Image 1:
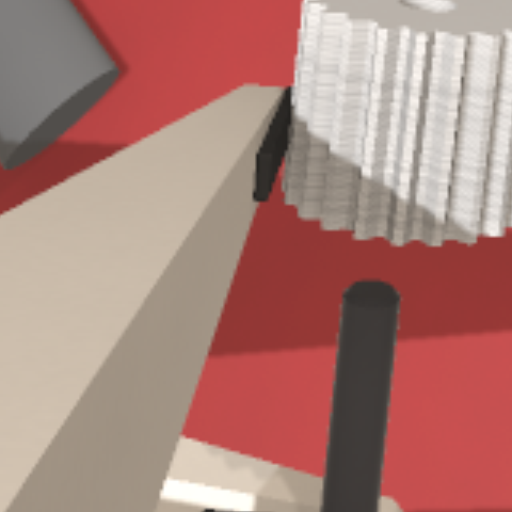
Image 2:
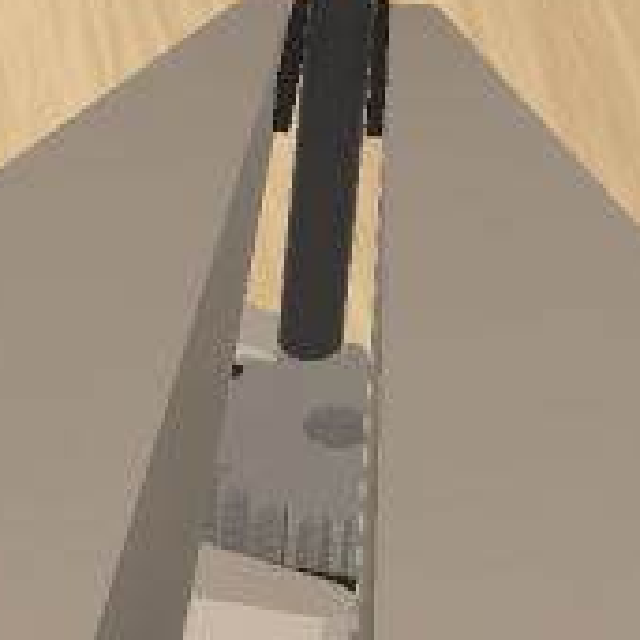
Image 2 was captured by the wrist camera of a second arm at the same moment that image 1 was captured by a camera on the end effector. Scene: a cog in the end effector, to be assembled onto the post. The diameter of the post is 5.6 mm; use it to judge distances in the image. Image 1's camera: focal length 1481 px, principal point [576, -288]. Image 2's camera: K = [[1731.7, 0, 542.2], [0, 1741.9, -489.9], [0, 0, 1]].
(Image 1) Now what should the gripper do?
Shift the cog 2.3 mm to the left and 2.6 mm toward the viewer. Then guide it straight on.
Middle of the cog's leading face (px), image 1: [405, 197]
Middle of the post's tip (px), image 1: [372, 289]
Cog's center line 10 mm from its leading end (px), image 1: [417, 96]
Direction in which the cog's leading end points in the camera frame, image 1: [-0.12, 0.99, 0.02]
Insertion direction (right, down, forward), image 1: [-0.11, 0.99, 0.03]
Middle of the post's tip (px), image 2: [309, 346]
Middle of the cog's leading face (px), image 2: [337, 425]
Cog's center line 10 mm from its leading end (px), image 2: [327, 532]
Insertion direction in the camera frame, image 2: [0.10, -0.99, -0.11]
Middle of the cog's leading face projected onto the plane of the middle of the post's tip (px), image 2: [346, 336]
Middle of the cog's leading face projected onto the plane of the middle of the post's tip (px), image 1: [396, 279]
